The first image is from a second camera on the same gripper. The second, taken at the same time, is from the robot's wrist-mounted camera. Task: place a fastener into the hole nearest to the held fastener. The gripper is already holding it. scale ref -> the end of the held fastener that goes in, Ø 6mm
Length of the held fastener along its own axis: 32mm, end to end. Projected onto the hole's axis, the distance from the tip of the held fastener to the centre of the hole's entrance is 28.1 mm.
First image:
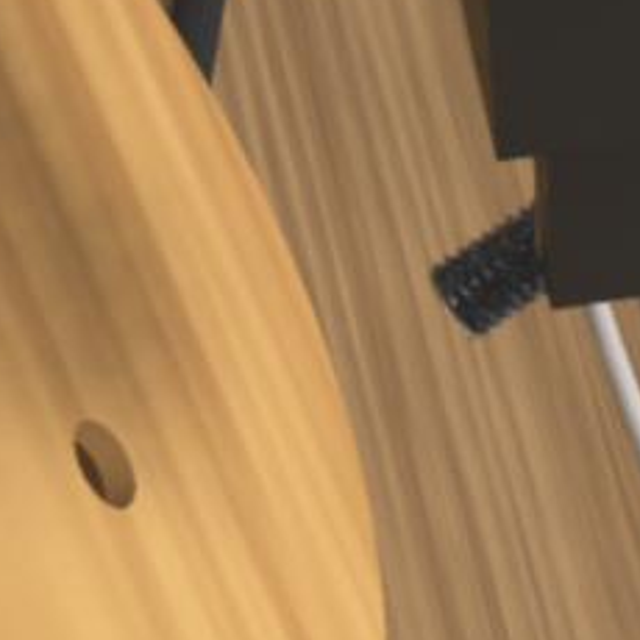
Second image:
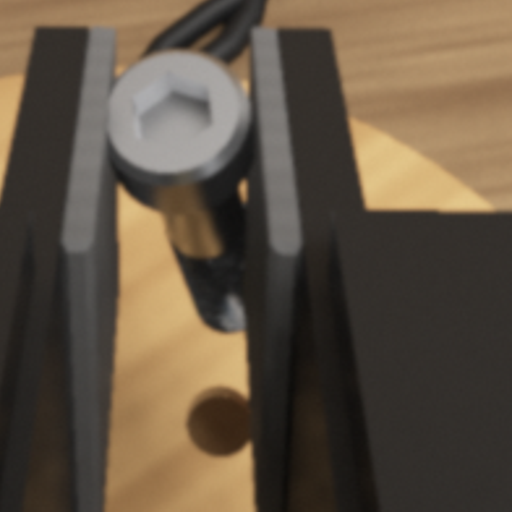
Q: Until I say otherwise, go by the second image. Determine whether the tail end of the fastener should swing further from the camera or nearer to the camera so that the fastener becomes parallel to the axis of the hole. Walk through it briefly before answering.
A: If it were straight, the fastener would be seen about 24° from end-on
It's seen about 21° from end-on
Its tail end leans 24 - 21 = 3° nearer to the camera, so its tip points further from the camera
Answer: Further
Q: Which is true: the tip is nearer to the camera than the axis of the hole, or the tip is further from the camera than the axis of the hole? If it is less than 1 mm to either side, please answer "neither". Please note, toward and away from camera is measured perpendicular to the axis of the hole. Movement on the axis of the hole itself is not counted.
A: neither
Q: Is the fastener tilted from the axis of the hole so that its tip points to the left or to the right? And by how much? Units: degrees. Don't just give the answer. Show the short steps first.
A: Tip at (230, 299)
30 mm back along its center line: (175, 122)
If it were straight, that would be at (245, 96)
The difference has a component of 67.3 px to the left
At about 16.24 px/mm, that's 67.3 / 16.24 = 4.1 mm
Its tail end leans asin(4.1 / 30) = 8° that way, so its tip points to the right
Answer: 8° right
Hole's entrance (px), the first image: (105, 464)
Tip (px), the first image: (452, 304)
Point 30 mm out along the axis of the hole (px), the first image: (477, 293)
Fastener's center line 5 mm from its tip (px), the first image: (514, 263)
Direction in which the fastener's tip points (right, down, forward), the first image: [-0.83, 0.51, 0.24]
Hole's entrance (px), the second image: (220, 421)
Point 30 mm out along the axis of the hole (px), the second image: (230, 289)
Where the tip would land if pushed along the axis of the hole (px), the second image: (220, 421)
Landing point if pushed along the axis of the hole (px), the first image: (105, 464)
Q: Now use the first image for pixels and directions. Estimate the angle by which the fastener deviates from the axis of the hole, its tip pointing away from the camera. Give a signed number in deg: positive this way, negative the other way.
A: -3
